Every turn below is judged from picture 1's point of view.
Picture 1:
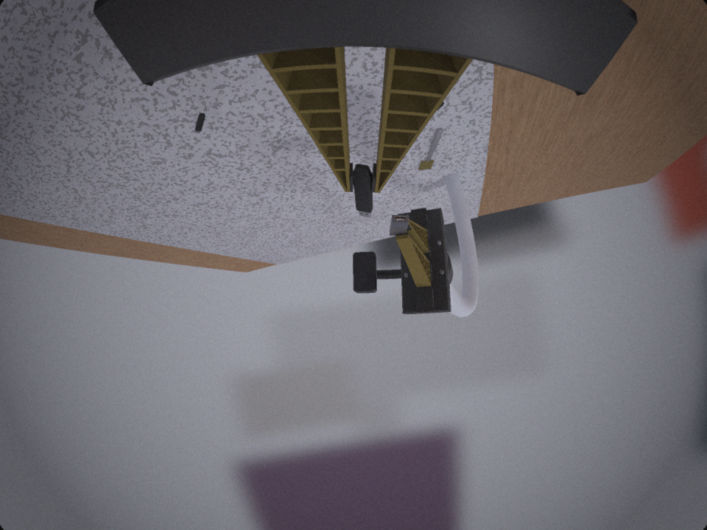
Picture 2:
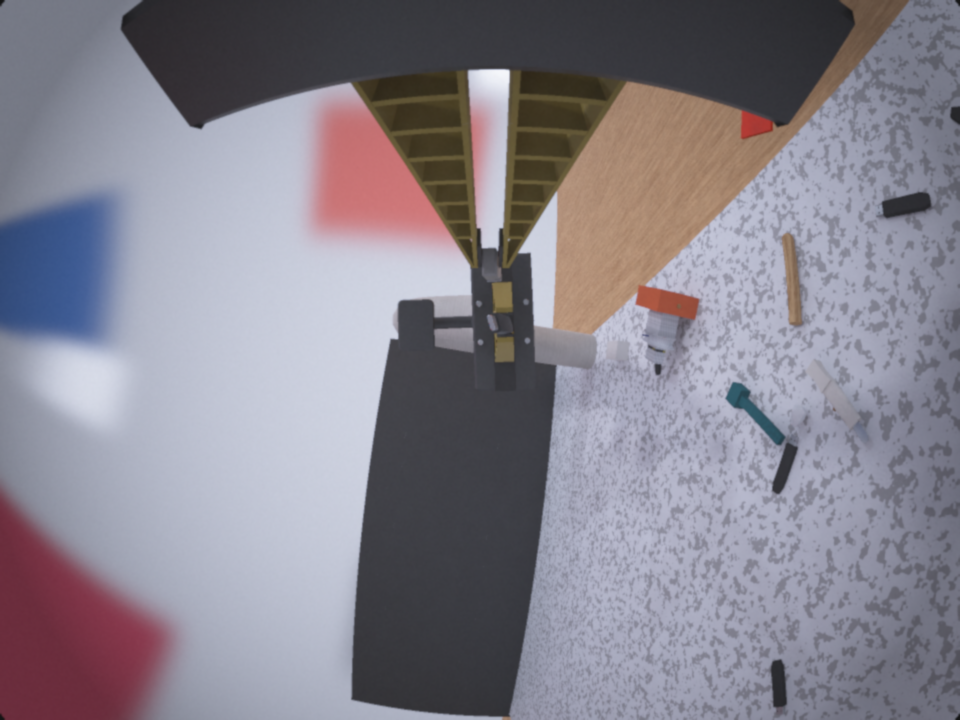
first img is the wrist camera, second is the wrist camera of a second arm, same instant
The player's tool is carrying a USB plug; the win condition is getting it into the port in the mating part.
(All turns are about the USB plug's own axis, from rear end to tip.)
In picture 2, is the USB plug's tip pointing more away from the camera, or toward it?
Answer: toward
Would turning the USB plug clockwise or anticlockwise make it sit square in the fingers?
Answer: anticlockwise
